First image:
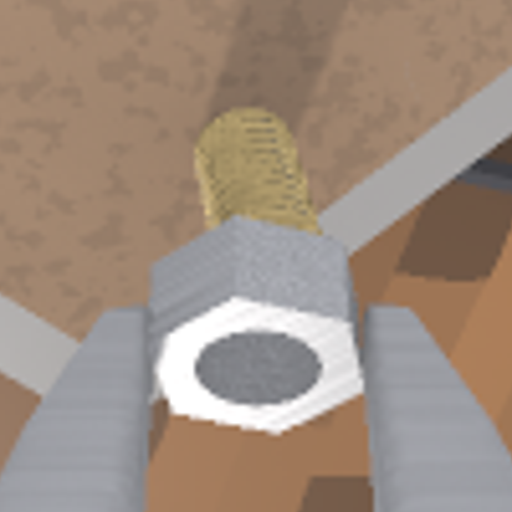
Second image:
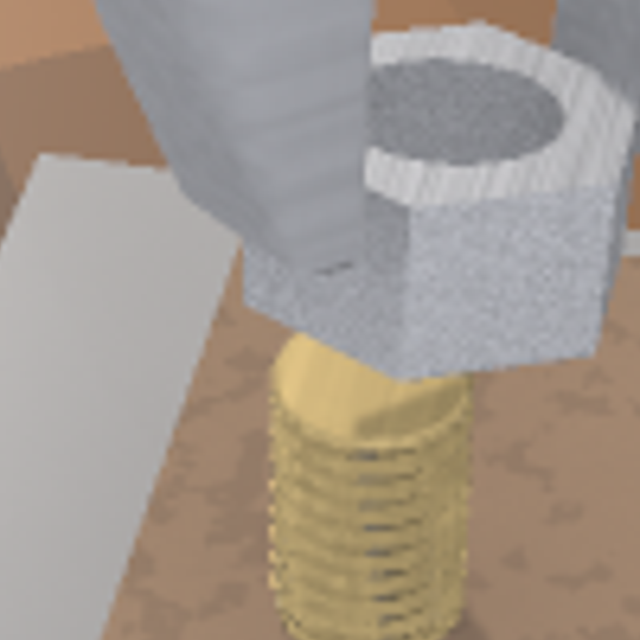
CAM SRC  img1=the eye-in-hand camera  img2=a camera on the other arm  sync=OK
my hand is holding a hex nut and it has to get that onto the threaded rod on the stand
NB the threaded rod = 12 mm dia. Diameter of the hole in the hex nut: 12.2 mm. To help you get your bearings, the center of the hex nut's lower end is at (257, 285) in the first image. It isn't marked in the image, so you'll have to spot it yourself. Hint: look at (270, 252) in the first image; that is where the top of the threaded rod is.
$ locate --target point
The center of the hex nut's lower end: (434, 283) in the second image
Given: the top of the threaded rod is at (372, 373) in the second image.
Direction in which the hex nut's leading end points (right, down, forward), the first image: [0.00, -0.66, 0.75]
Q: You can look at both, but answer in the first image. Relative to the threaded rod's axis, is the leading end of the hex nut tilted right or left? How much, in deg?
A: 10 deg right
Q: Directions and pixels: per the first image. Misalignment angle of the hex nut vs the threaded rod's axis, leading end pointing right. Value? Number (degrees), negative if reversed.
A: 10
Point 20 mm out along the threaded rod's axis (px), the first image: (306, 396)
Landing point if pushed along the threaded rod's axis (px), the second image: (430, 376)
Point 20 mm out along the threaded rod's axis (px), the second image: (377, 79)
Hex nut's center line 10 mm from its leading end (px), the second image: (449, 113)
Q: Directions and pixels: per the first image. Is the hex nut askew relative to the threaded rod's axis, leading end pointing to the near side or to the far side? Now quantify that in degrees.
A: 5 deg to the near side
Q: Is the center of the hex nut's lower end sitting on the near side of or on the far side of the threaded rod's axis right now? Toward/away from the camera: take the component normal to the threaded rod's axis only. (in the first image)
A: Near side
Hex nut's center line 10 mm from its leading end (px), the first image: (257, 367)
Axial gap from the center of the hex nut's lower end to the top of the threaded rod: 7 mm
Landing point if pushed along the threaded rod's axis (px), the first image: (246, 240)
